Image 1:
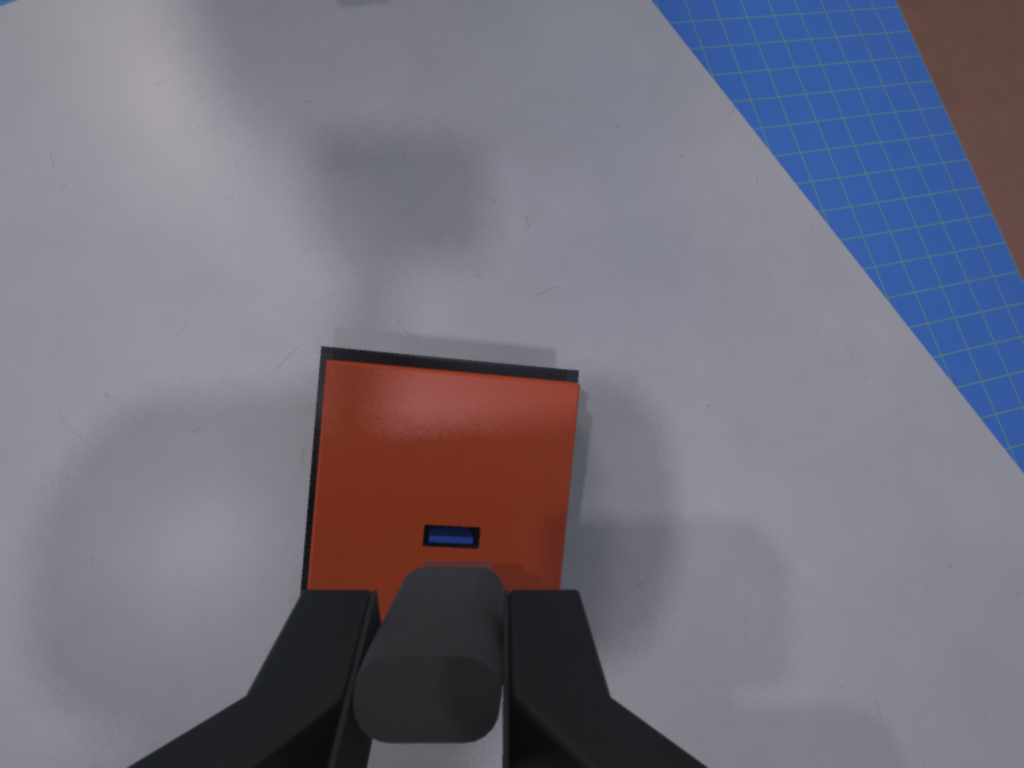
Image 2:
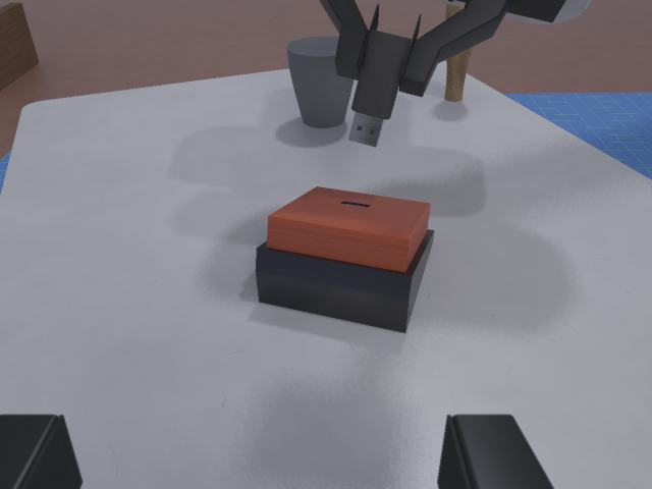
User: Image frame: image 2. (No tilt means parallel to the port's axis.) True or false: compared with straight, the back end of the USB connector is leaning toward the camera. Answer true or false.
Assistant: true

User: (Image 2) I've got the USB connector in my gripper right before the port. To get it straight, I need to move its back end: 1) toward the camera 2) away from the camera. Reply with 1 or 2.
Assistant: 2

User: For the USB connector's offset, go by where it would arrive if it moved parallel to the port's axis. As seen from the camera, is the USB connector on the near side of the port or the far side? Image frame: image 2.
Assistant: near

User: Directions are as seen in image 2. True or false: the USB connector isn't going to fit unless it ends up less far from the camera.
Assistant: False

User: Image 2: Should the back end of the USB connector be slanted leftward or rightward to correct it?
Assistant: It should be slanted leftward.

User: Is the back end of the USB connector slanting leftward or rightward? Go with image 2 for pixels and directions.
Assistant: It slants rightward.

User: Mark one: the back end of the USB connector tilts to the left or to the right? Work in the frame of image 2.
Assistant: right
